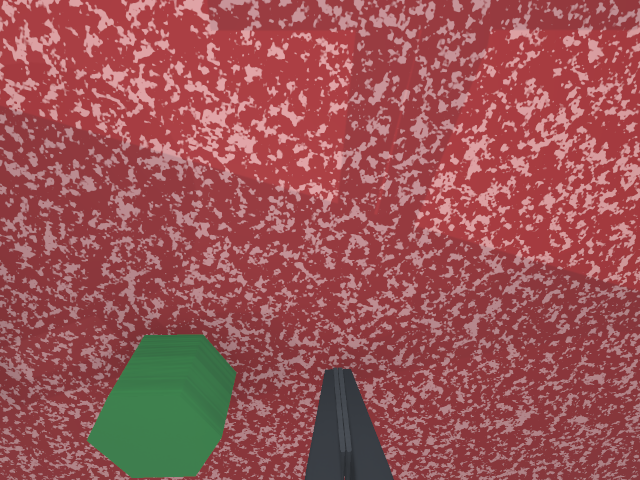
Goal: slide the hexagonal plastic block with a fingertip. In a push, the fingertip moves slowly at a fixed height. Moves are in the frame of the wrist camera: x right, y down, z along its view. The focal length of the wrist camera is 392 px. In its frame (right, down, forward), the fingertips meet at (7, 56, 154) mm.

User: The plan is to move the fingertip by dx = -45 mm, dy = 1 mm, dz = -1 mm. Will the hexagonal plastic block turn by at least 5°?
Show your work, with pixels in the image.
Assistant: The push goes from (337, 381) to (221, 383).
In the image, it goes mostly left.
The center of mass is at (169, 403). Projected to the push's height, it's at (176, 384).
The push's line passes through the center of mass.
Pushing left, through the center of mass, slides it with almost no turn.
Answer: No.

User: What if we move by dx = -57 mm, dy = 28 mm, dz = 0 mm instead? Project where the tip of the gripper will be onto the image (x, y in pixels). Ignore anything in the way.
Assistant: (191, 453)
